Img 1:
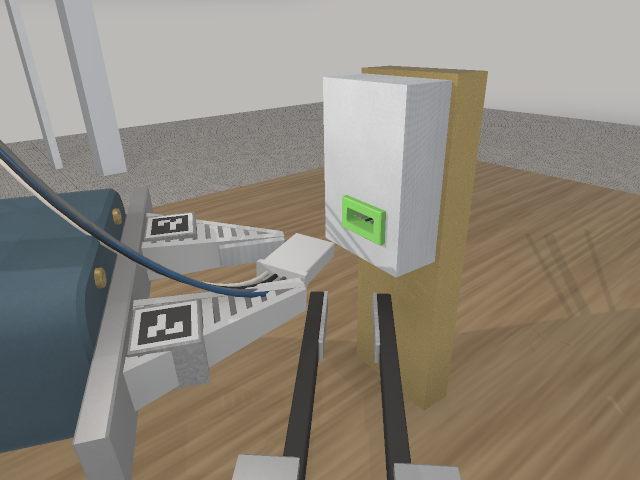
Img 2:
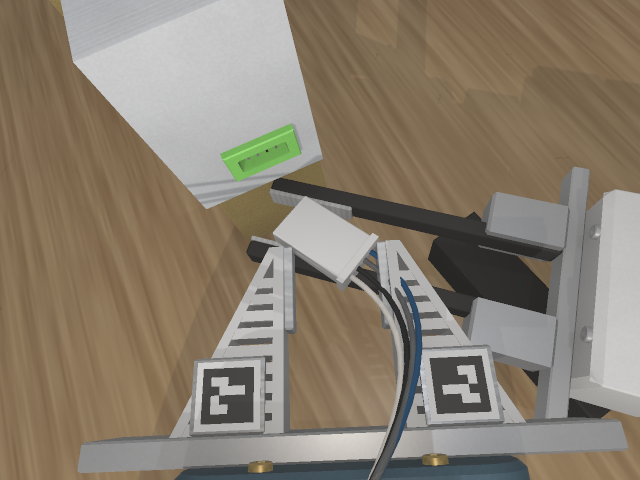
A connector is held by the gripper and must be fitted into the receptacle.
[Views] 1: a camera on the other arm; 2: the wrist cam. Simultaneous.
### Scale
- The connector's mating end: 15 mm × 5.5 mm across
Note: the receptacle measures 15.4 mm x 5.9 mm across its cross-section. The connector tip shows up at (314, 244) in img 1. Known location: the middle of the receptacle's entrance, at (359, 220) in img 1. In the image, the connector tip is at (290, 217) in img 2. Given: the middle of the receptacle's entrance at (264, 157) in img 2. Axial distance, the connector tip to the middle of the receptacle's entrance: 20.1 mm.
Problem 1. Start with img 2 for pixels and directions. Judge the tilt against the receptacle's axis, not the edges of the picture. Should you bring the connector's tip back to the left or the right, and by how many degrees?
The right, 31°

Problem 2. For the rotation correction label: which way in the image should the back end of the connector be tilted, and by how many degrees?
Left, 31°

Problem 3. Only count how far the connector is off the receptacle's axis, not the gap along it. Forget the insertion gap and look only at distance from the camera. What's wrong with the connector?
Too far from the camera.

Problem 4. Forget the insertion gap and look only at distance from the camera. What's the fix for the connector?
Move it toward the camera.

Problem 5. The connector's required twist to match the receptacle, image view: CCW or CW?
CCW

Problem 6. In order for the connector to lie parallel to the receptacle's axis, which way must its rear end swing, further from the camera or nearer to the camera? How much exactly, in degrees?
further, 1°
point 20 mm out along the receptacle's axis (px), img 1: (314, 233)
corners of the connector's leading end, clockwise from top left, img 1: (296, 232), (335, 242), (334, 256), (295, 246)
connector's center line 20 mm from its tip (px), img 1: (287, 269)
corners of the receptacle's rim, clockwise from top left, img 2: (237, 162), (285, 141), (290, 152), (243, 172)
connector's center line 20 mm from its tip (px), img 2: (346, 254)
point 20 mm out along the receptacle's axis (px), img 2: (287, 211)
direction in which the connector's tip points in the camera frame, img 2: [-0.79, -0.51, 0.34]
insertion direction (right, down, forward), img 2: [-0.37, -0.84, 0.40]
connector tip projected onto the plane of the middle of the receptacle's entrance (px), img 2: (267, 164)
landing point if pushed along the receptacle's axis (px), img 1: (359, 230)
